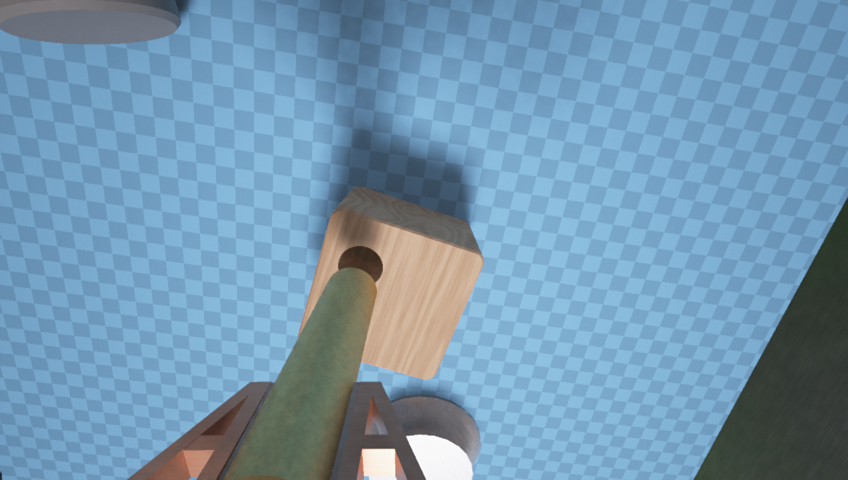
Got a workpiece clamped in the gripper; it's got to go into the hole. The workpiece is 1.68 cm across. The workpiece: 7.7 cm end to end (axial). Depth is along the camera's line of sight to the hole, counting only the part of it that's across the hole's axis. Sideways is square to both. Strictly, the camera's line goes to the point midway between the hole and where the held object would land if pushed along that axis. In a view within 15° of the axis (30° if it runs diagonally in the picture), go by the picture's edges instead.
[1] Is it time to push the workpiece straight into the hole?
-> Yes. It's lined up and straight, so push it straight in.
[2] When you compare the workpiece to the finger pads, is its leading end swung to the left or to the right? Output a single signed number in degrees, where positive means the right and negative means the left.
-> 0
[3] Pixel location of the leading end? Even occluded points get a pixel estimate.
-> [352, 287]
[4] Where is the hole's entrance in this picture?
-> [360, 267]
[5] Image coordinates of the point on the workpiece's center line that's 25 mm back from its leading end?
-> [337, 329]
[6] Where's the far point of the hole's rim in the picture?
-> [353, 285]
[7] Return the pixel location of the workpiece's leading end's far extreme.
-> [347, 303]
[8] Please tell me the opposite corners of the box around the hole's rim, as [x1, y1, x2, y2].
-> [338, 245, 383, 287]
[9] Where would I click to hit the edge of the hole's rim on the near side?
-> [367, 247]
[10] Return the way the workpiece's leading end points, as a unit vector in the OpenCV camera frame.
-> [-0.01, -0.34, 0.94]
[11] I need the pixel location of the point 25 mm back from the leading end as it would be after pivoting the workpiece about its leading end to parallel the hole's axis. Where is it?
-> [337, 329]
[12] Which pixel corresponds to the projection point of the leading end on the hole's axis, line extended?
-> [352, 287]
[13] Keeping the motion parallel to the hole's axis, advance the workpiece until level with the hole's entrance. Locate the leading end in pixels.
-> [360, 267]
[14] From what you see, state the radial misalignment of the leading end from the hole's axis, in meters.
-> 0.0002 m
